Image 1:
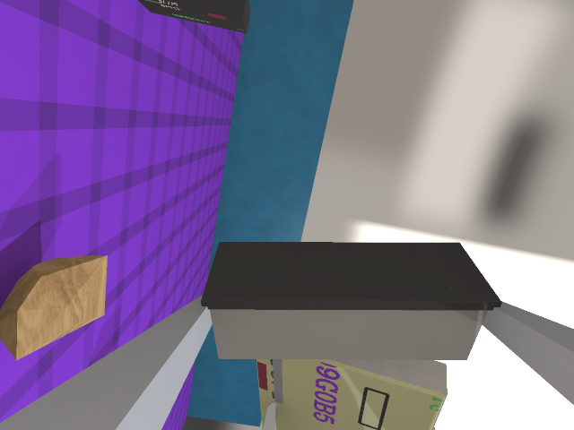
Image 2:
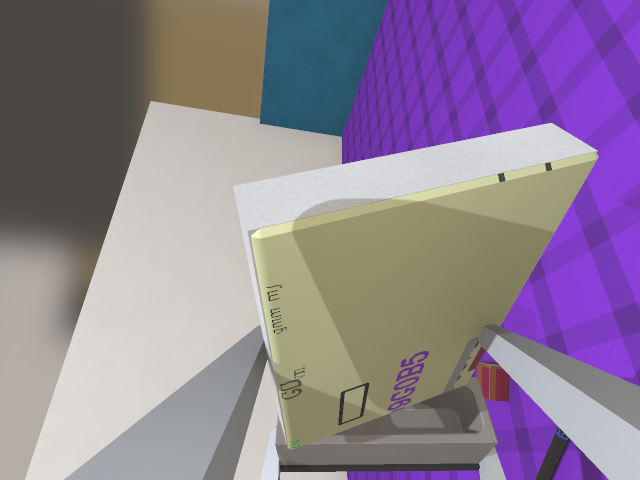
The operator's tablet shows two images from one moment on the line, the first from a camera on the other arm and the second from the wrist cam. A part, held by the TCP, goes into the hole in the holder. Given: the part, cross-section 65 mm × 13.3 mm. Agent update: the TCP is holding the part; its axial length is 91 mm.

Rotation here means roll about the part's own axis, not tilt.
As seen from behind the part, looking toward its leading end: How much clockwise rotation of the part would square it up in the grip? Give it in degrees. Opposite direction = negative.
19

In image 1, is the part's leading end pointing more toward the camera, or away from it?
toward
